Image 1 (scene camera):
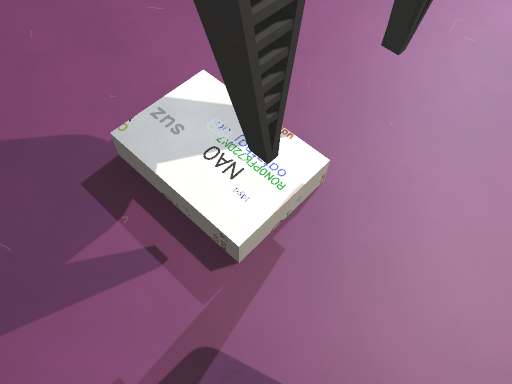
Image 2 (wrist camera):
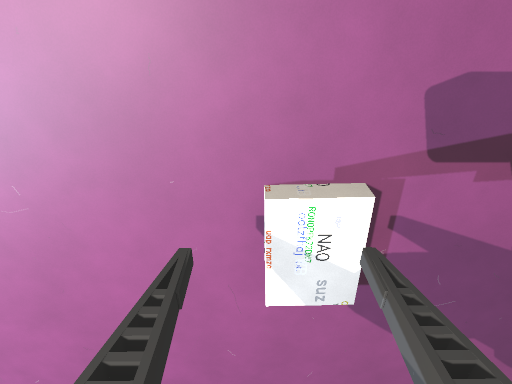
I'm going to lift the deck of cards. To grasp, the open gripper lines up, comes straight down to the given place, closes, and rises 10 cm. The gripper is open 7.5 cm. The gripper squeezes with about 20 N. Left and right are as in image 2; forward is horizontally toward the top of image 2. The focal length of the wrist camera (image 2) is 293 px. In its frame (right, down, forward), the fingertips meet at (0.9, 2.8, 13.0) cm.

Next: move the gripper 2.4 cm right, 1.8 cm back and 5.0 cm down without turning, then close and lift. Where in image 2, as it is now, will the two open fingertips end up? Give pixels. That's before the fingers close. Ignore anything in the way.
(249, 224) and (369, 224)

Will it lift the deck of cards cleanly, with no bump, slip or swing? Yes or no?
Yes

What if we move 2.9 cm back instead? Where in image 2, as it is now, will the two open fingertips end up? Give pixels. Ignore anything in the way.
(198, 301) and (350, 301)

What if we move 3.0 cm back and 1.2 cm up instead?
(194, 324) and (358, 323)

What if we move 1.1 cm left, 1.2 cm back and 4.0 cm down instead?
(188, 225) and (316, 225)

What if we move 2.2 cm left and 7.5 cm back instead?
(168, 358) and (300, 358)

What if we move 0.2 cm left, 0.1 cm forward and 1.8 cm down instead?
(195, 230) and (346, 230)
